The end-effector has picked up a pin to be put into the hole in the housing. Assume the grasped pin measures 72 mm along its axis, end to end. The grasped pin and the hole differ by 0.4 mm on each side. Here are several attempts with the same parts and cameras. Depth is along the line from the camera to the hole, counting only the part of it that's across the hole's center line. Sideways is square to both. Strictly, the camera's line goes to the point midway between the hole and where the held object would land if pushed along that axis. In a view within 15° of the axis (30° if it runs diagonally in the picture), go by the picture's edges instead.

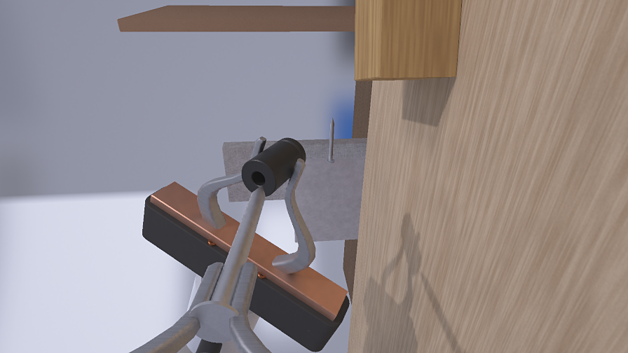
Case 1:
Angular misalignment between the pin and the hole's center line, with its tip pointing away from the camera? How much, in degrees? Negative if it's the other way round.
17

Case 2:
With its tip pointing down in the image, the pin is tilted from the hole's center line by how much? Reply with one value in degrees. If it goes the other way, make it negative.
-15

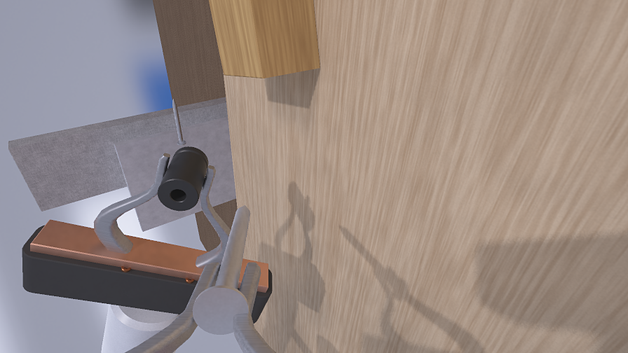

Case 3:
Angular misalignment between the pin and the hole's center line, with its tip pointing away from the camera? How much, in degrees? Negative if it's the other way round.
16

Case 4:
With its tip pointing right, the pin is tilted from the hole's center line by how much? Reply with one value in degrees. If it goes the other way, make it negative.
5

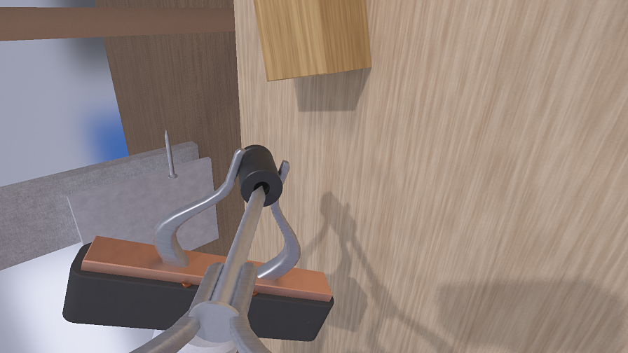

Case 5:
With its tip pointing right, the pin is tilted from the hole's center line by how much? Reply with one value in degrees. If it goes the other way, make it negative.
15

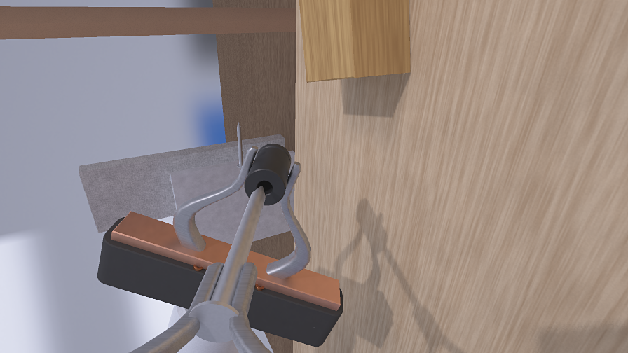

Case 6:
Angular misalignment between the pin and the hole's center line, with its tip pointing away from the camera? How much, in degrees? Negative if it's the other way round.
0

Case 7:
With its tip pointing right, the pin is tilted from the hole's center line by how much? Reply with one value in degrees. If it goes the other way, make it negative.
0

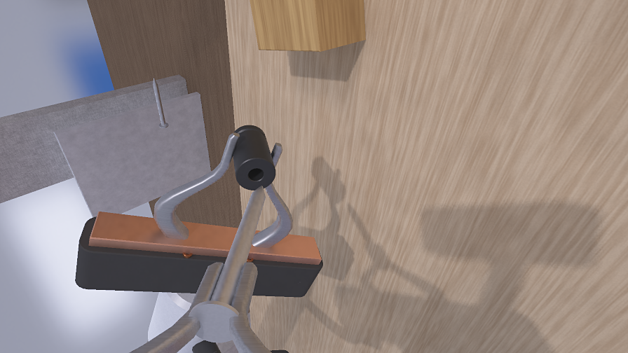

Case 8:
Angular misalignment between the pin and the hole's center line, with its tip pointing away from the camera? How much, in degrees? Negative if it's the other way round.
12

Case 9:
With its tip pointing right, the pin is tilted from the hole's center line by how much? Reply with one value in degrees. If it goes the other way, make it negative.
15

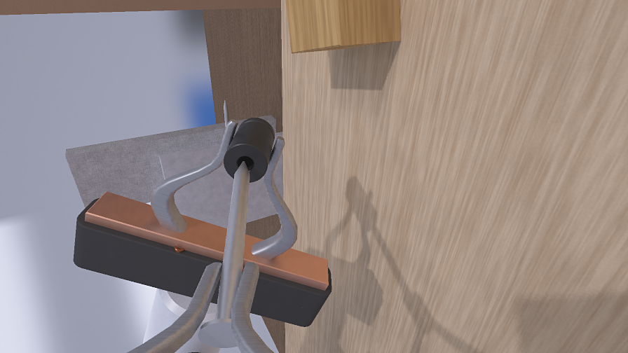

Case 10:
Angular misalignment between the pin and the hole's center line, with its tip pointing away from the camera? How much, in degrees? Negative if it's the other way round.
-8

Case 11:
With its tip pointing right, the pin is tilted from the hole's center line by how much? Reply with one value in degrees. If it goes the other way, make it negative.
-9
